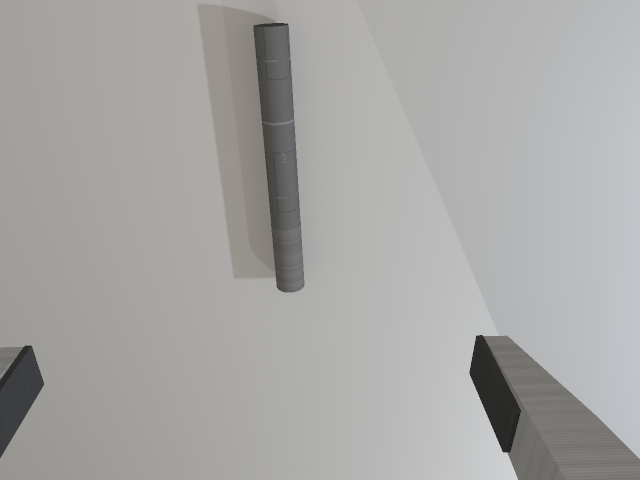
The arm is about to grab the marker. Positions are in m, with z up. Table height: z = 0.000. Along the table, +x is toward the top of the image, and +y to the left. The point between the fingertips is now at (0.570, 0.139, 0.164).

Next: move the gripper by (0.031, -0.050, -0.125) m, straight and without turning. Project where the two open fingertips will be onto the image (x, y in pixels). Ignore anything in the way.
(268, 103) and (508, 102)

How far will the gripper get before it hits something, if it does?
All the way

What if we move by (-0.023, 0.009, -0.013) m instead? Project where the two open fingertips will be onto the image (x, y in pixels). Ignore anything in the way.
(47, 397) and (417, 387)

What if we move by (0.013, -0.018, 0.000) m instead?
(105, 318) and (555, 309)

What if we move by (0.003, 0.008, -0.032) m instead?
(57, 283) and (415, 276)

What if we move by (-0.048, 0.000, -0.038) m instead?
(122, 394) and (420, 386)

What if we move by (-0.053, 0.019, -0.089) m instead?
(114, 319) and (352, 314)

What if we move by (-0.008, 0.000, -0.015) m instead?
(72, 349) and (451, 340)
